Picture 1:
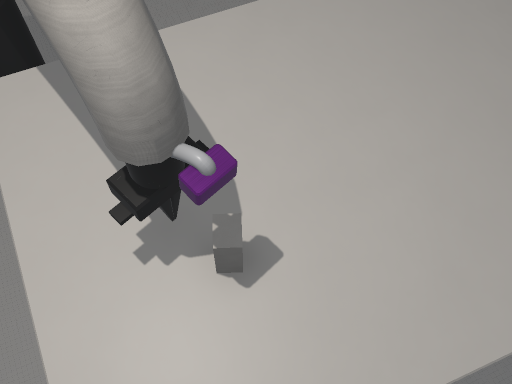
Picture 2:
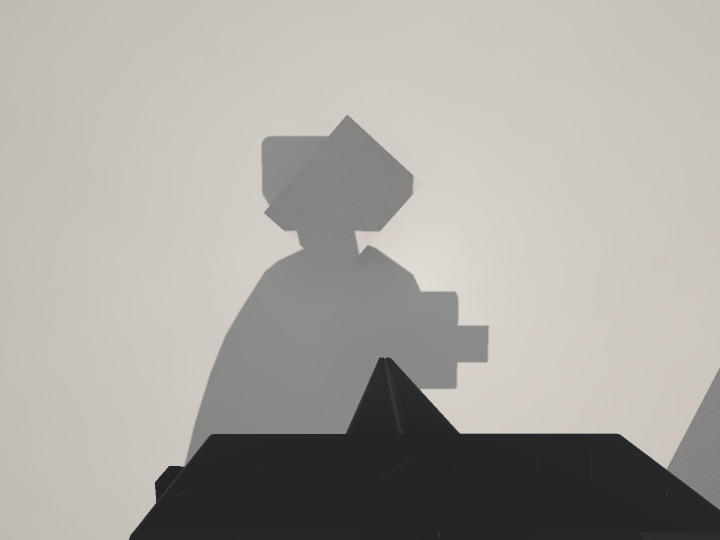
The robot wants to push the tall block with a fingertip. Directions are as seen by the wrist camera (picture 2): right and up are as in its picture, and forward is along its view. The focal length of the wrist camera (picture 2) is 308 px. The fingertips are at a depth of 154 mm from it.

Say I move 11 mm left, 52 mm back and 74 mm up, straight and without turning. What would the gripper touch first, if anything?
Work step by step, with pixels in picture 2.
Path of the gripper's tip: [384, 365] to [363, 190]
Height above the table: 11 mm to 56 mm
After 55 mm, a finger hits the tall block at [349, 265].
Answer: The tall block

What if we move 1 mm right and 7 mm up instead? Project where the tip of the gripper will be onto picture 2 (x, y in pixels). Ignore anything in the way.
[387, 352]
